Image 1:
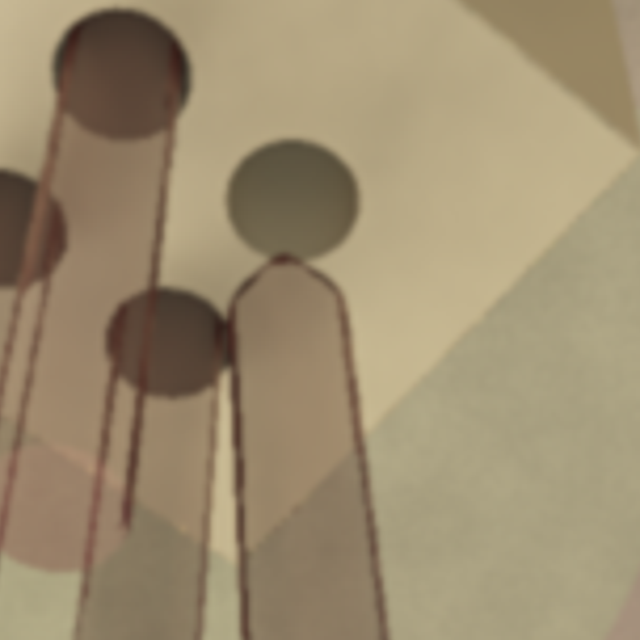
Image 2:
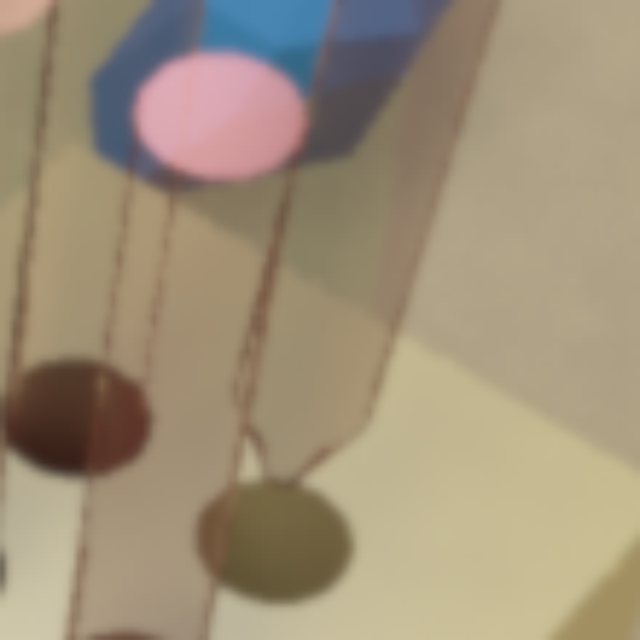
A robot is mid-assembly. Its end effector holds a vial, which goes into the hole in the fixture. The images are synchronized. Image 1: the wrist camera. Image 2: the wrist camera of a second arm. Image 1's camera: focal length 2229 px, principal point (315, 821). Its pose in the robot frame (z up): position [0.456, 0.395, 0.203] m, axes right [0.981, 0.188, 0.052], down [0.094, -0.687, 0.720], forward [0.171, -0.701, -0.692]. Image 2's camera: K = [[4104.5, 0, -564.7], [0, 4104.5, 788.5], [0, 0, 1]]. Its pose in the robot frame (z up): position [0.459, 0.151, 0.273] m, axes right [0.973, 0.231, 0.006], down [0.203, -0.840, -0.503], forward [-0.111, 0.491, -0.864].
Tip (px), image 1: (283, 266)
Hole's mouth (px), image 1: (292, 202)
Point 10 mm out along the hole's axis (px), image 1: (290, 268)
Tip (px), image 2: (280, 475)
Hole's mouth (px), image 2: (273, 541)
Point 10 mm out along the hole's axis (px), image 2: (293, 446)
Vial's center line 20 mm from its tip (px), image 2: (341, 262)
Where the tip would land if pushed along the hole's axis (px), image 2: (265, 551)
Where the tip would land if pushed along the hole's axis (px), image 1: (285, 212)
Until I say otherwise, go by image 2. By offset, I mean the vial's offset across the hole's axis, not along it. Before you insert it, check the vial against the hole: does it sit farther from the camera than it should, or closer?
Closer
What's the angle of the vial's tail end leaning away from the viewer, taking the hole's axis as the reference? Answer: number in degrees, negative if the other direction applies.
2
